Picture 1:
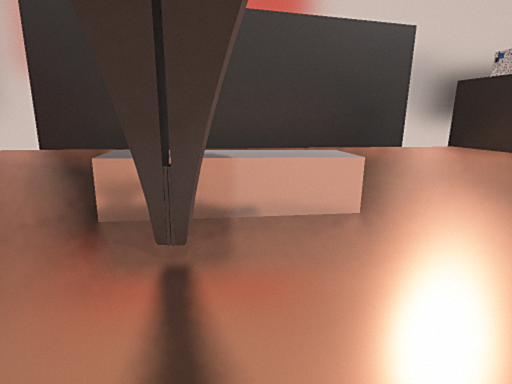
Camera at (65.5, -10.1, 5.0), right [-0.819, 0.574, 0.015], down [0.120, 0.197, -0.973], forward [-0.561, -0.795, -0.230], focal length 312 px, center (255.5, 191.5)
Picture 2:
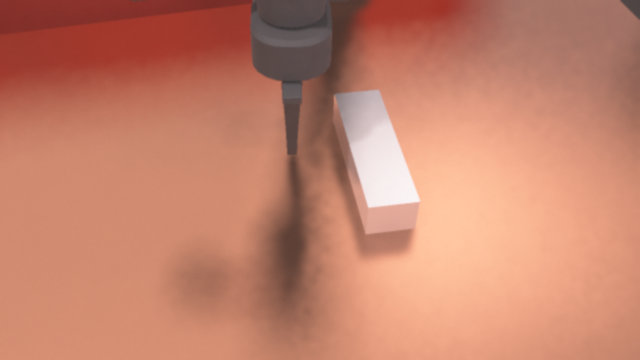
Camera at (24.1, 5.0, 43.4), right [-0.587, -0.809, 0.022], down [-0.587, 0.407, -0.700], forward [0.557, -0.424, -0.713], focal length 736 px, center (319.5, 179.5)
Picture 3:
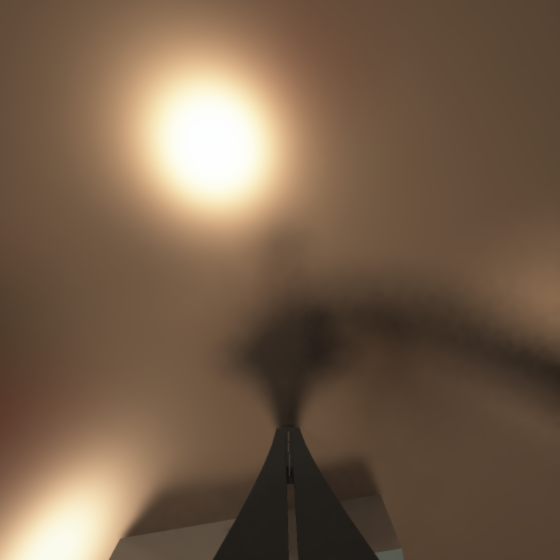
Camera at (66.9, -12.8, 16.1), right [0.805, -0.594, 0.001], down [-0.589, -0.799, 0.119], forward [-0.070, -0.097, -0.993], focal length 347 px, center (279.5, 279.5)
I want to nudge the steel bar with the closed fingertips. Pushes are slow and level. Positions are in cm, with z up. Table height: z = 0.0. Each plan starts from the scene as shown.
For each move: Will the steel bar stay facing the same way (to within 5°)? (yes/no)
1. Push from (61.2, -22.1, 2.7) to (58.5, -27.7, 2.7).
no
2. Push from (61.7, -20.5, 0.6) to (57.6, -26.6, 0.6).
no
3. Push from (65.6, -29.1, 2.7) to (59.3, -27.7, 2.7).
no
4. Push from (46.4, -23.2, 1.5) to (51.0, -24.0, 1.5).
yes
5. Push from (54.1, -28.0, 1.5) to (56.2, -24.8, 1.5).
no
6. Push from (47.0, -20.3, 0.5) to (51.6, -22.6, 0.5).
yes
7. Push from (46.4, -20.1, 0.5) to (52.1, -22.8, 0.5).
yes
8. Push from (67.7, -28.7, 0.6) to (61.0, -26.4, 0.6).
yes
